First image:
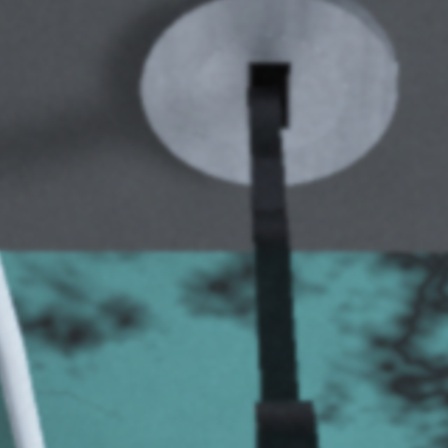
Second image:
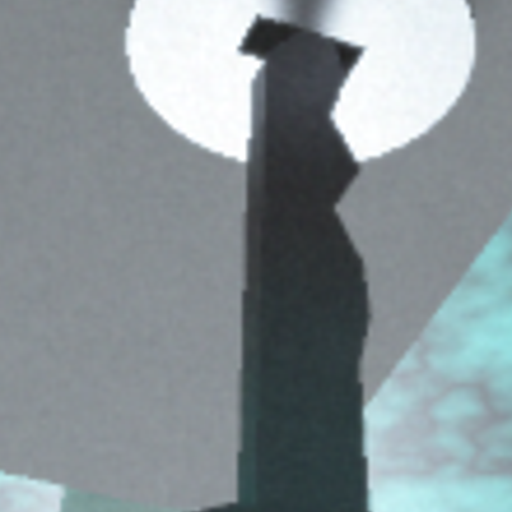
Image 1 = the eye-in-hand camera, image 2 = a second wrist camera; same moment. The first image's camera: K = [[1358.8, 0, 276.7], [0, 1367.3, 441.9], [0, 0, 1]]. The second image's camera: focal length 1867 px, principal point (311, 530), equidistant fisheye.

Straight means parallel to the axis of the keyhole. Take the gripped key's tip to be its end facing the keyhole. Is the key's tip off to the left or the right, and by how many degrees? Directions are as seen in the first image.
The left, 2°
